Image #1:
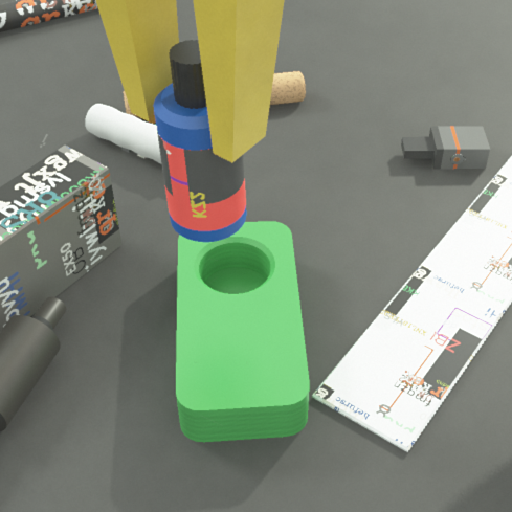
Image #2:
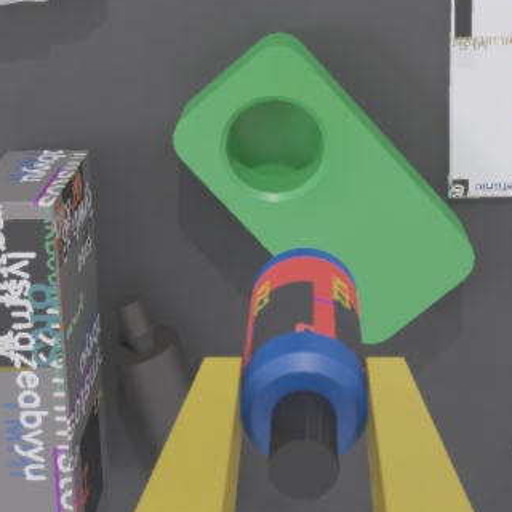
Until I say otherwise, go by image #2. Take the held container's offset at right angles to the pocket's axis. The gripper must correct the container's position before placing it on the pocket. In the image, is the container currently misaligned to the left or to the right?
To the right
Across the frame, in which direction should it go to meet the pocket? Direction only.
left
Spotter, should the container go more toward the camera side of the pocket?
Yes
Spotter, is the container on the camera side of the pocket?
No
